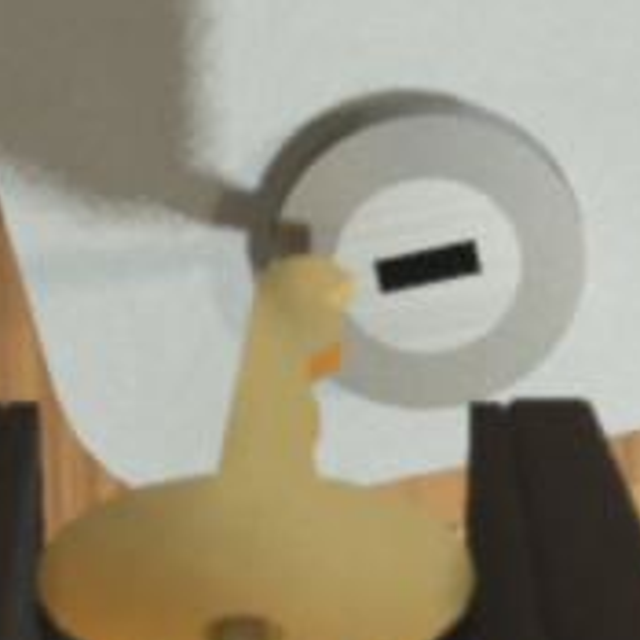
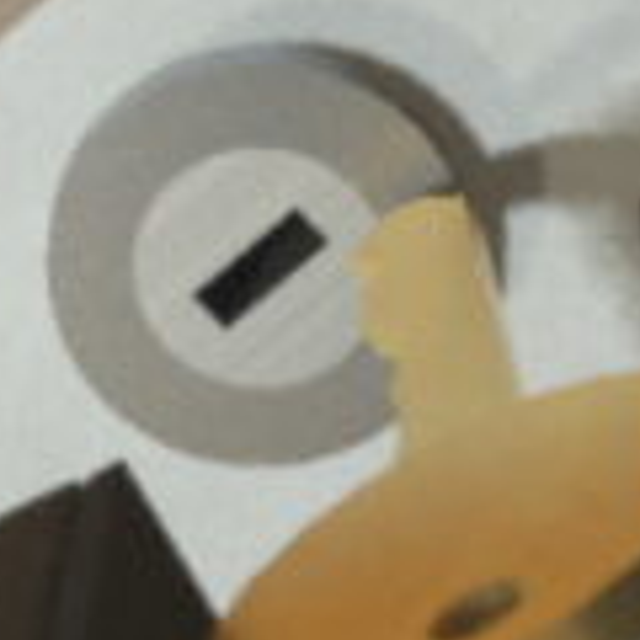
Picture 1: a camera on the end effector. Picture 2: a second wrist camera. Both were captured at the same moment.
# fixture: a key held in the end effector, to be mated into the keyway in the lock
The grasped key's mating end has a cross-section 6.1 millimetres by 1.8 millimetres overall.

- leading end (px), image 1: (308, 269)
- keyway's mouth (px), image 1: (427, 266)
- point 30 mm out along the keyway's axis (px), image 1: (443, 473)
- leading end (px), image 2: (410, 223)
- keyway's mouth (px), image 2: (260, 268)
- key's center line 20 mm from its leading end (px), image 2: (439, 365)
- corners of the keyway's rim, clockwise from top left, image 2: (190, 295), (296, 205), (331, 242), (225, 331)
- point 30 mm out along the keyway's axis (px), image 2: (243, 518)
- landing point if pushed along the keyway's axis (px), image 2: (409, 208)
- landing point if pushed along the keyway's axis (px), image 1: (309, 256)
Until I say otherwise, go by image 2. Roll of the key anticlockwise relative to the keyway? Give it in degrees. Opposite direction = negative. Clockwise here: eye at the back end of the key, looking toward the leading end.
-13
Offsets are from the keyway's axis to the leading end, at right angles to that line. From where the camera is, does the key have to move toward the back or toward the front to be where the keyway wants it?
back
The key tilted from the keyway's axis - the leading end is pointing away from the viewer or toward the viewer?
away
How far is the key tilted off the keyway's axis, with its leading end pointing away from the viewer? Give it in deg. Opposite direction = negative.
2
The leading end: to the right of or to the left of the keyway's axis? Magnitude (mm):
7.0 mm right
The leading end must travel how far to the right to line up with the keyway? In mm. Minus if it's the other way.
-7.0
